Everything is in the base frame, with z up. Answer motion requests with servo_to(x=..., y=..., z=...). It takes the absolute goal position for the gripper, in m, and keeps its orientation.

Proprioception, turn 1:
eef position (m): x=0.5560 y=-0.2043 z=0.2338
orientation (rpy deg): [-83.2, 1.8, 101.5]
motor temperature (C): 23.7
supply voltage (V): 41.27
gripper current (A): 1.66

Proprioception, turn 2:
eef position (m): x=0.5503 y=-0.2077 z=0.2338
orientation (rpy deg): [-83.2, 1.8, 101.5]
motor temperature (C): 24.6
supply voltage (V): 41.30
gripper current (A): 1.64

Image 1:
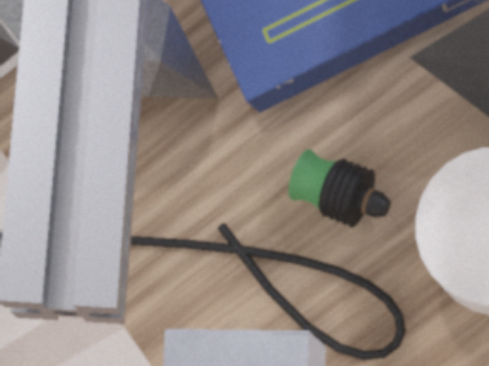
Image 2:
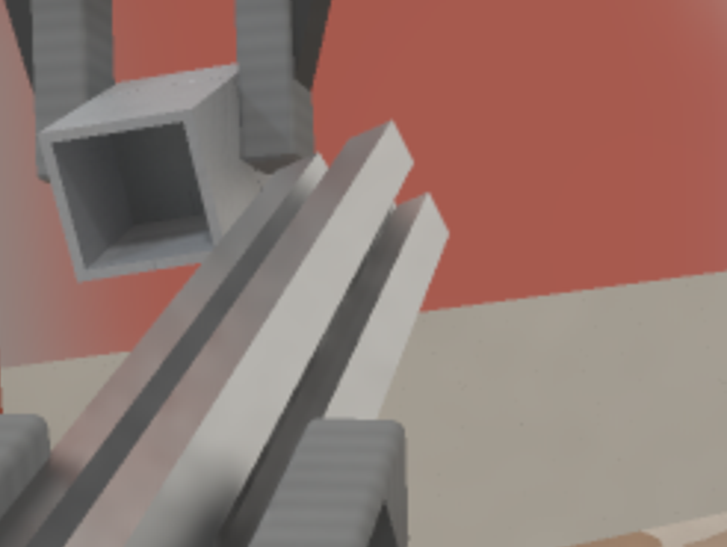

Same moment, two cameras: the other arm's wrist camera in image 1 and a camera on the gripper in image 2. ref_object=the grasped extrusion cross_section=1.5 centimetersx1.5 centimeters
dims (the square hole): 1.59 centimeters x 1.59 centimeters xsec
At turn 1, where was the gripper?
x=0.5560 y=-0.2043 z=0.2338
